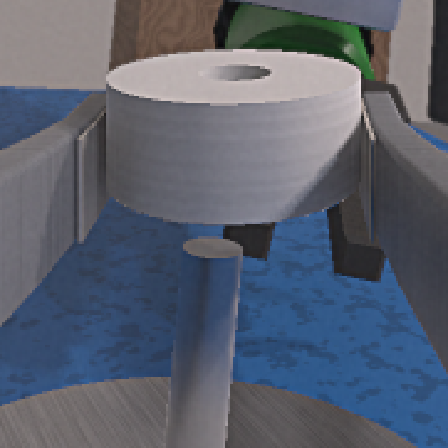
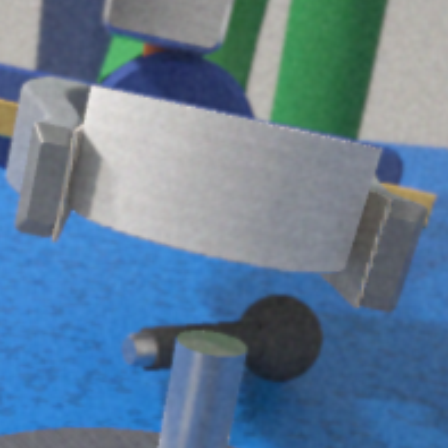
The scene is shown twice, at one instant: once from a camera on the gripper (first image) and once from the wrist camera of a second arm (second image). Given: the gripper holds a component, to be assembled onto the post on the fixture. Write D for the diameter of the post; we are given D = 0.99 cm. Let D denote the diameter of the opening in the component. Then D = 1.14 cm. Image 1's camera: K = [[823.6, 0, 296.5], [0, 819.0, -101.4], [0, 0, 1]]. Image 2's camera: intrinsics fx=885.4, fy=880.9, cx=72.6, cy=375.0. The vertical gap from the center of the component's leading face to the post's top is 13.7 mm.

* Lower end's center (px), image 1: (235, 176)
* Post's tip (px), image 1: (212, 247)
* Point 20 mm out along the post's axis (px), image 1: (224, 125)
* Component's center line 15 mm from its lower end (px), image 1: (235, 81)
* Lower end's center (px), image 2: (204, 233)
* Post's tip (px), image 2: (211, 343)
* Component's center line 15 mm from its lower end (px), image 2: (231, 126)
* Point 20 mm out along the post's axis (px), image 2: (238, 202)
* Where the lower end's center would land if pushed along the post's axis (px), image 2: (188, 323)
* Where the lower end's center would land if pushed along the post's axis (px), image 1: (227, 265)

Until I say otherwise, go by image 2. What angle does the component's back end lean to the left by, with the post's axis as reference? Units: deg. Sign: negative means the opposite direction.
-4

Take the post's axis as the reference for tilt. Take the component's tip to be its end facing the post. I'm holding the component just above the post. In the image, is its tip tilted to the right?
No

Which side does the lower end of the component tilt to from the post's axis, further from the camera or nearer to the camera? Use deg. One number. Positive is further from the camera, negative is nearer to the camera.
-5

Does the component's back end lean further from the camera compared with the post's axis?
Yes

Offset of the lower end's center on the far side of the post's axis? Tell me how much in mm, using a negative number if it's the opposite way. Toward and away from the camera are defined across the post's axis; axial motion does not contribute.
7

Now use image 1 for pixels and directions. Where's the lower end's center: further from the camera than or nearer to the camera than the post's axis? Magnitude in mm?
Nearer, 7 mm

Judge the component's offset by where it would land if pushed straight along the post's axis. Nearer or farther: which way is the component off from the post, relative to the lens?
Nearer
